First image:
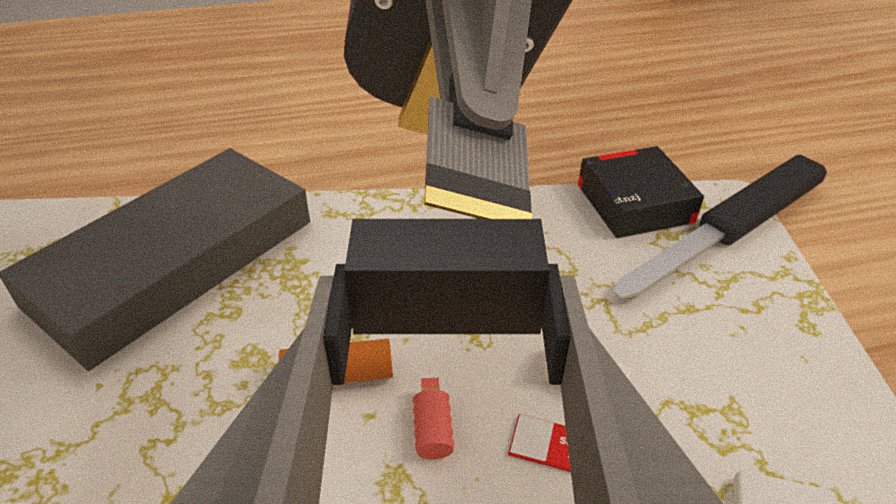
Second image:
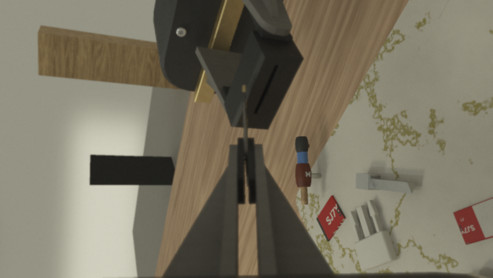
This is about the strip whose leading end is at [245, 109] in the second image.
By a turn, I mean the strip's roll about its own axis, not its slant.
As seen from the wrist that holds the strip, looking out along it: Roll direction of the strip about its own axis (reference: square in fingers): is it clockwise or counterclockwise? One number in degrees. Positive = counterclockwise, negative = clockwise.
2.0
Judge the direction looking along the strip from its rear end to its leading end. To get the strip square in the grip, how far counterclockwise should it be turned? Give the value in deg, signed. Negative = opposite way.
-2.0
